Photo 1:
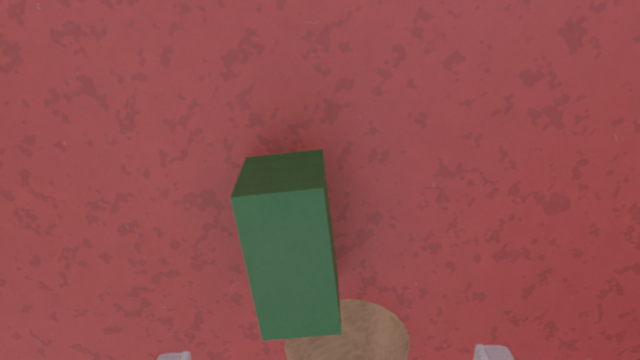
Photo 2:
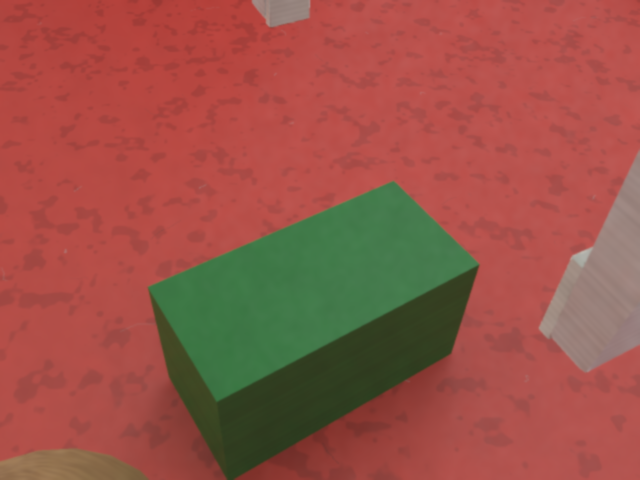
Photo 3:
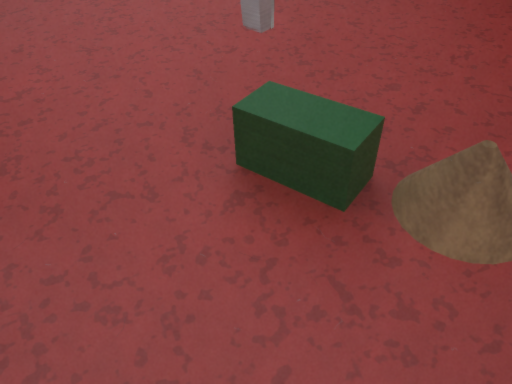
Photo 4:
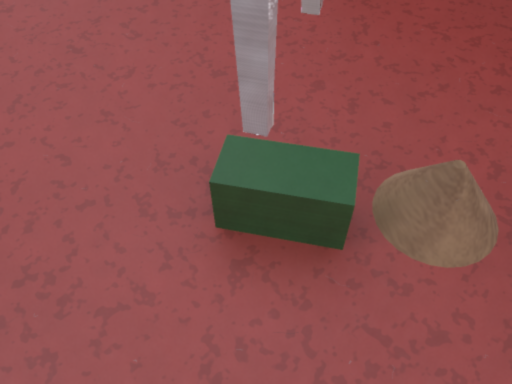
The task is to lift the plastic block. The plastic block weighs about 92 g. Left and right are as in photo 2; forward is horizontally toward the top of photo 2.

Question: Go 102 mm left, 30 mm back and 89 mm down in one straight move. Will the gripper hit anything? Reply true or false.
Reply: true
